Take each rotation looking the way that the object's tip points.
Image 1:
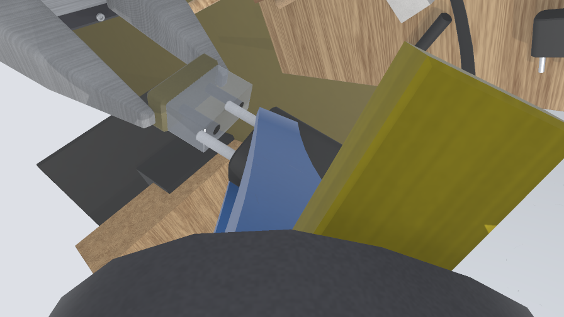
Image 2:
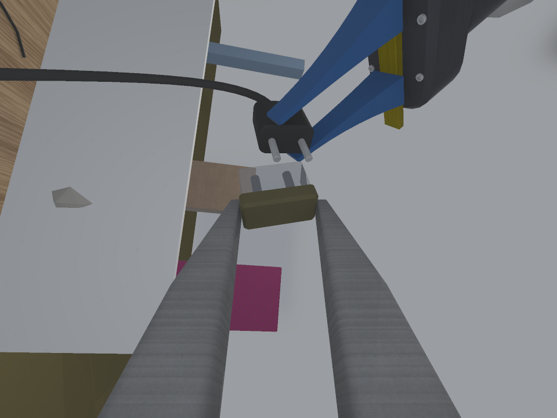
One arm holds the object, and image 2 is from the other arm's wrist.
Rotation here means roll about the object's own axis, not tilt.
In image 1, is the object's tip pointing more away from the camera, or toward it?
away

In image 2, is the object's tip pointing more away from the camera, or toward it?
toward

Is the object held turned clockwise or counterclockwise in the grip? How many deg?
counterclockwise, 31.9°
